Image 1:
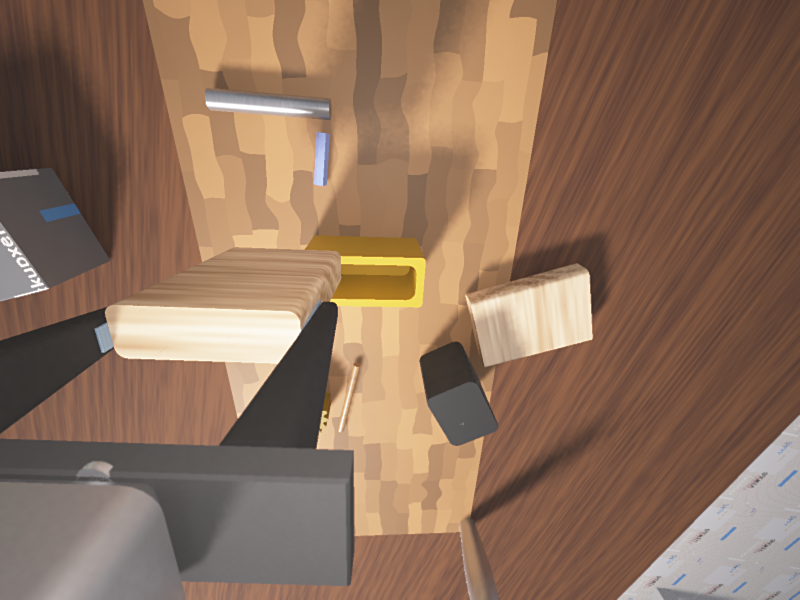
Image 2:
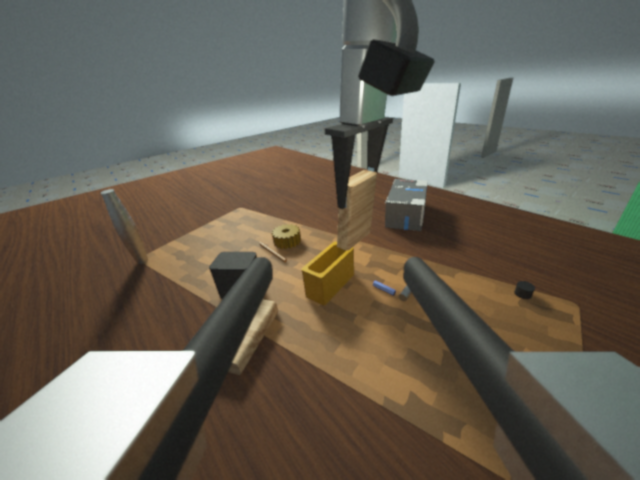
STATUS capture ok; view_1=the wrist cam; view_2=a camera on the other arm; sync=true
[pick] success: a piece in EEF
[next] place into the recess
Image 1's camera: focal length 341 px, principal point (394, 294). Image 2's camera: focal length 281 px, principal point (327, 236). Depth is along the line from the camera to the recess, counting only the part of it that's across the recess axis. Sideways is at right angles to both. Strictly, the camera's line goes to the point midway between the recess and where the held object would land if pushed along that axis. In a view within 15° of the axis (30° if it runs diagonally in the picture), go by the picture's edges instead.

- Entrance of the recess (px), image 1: (362, 282)
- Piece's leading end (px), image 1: (286, 265)
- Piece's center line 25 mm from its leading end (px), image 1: (269, 280)
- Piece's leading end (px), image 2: (354, 238)
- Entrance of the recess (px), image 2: (328, 257)
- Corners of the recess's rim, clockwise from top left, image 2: (305, 268), (335, 243), (349, 248), (320, 274)
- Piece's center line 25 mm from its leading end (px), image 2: (355, 221)
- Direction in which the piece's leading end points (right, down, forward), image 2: [-0.02, 0.85, 0.52]
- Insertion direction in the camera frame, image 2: [0.07, 0.85, 0.52]
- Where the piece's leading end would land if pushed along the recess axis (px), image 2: (354, 245)
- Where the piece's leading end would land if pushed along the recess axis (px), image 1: (290, 259)
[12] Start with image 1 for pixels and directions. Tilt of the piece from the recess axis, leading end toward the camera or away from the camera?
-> Away
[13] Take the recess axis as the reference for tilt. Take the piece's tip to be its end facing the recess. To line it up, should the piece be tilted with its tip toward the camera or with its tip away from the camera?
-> Tilt it 3° with its tip toward the camera.
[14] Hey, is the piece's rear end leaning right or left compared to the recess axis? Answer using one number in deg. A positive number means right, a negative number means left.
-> -4
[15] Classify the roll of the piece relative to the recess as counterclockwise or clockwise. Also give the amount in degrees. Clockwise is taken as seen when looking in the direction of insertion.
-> 0 degrees
